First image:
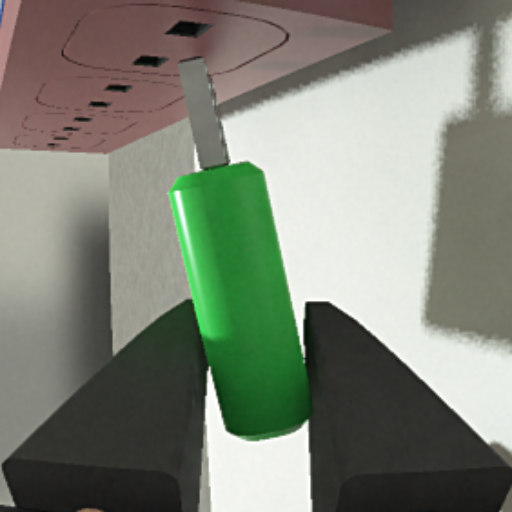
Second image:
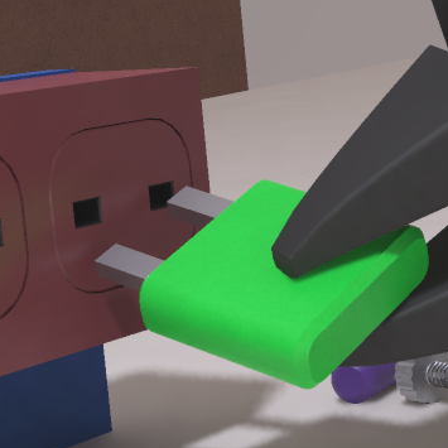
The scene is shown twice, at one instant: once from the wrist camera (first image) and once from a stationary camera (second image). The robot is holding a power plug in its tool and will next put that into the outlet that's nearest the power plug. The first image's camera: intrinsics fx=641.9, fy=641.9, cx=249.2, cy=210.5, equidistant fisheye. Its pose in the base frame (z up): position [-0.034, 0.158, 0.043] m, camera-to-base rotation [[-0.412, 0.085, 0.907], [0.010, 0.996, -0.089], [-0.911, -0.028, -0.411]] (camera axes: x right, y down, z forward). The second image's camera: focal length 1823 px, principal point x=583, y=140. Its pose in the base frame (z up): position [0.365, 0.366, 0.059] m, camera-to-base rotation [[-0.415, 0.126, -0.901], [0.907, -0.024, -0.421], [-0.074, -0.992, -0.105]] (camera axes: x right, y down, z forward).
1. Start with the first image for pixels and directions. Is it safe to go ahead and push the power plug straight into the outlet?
No. Tilt the power plug's rear end 14° left and 4° towards the camera, pivoting on its tip. Roll it 24° clockwise, as seen from its rear end. Move the power plug 5 mm left and 2 mm towards the camera. Then guide it straight in.
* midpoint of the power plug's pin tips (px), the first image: x=196, y=70
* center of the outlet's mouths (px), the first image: x=167, y=46
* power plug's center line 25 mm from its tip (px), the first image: x=227, y=212
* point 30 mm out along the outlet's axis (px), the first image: x=161, y=224
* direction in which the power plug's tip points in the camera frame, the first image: [-0.21, -0.97, -0.08]
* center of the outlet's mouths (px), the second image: x=125, y=204
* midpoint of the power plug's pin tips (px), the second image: x=141, y=229
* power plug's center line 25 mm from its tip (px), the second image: x=235, y=261
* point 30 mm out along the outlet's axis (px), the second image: x=238, y=204
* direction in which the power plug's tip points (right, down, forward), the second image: [-0.86, -0.24, 0.44]
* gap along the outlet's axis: 4 mm
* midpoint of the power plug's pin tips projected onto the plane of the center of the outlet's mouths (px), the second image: x=128, y=229
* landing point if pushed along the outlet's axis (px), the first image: x=197, y=50

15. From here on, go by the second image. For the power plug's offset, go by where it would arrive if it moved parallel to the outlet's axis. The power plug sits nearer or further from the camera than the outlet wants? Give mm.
Further, 1 mm.

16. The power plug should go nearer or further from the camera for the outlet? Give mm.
Nearer, 1 mm.
